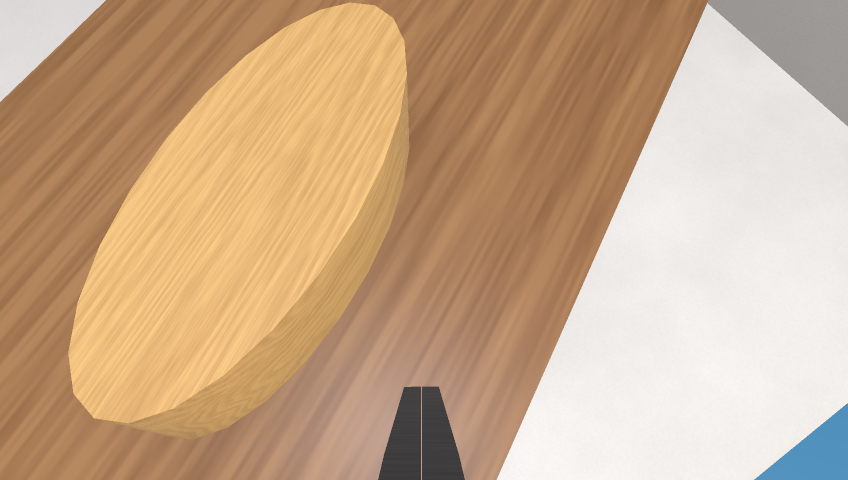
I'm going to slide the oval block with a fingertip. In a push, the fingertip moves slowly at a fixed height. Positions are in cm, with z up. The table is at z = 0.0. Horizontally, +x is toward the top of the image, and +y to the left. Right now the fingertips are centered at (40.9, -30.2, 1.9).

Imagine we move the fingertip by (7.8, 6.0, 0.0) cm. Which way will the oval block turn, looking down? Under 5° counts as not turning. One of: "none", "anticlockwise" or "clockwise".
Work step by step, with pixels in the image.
The push goes from (421, 400) to (250, 171).
In the image, it goes mostly up.
The center of mass is at (275, 209). Projected to the push's height, it's at (276, 213).
The push's line passes through the center of mass.
Pushing up, through the center of mass, slides it with almost no turn.
Answer: none

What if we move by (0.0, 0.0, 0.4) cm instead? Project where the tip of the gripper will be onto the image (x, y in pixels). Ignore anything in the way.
(421, 398)

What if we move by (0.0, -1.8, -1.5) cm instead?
(478, 408)
